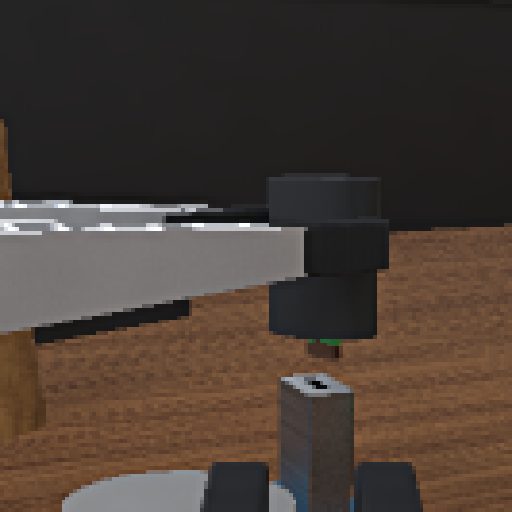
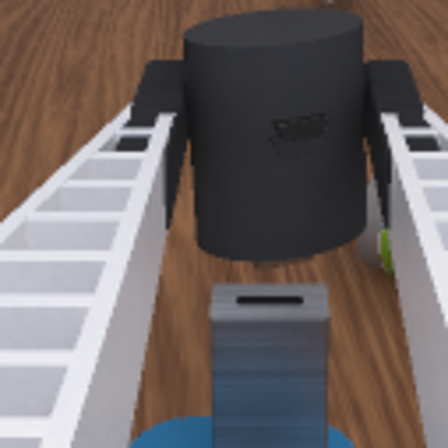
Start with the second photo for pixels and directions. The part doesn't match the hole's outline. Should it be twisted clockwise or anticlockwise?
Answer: clockwise
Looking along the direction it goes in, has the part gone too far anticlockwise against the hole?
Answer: Yes
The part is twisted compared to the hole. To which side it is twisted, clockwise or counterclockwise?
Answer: Counterclockwise
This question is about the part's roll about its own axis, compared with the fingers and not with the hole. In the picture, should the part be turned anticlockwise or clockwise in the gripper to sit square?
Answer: clockwise
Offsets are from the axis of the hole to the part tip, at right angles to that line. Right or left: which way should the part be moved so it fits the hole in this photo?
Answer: left
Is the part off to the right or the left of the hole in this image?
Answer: The right
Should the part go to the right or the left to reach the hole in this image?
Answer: The left
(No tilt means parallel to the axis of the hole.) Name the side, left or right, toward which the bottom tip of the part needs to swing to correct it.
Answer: left
